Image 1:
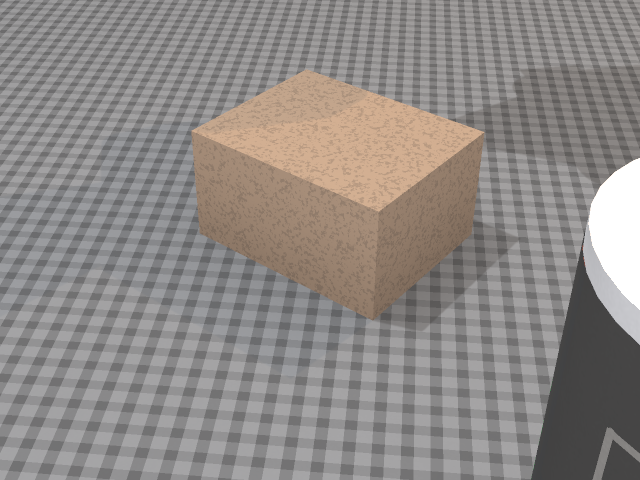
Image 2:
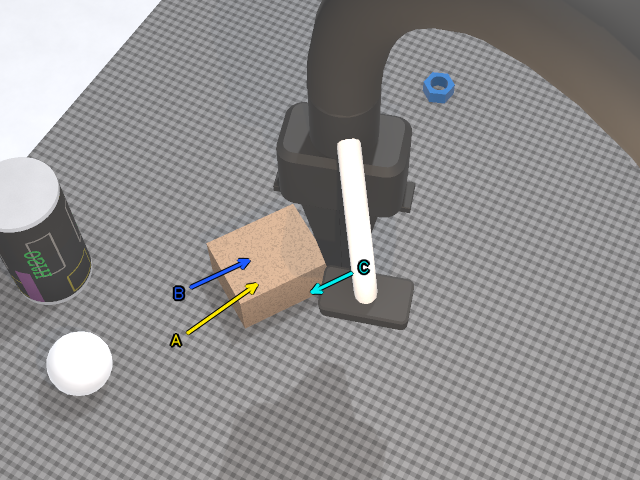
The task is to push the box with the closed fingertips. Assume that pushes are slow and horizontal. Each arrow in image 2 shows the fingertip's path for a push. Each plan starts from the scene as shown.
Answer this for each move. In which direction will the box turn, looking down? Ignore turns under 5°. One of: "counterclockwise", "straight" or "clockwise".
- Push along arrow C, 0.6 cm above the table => clockwise
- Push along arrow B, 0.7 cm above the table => clockwise
